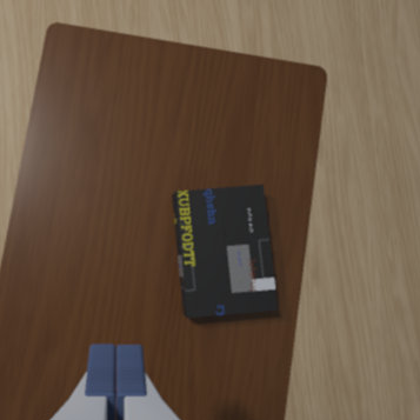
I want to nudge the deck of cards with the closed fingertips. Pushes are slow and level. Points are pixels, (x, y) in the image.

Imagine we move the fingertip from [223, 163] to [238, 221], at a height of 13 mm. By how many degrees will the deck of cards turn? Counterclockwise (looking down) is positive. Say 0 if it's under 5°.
-12
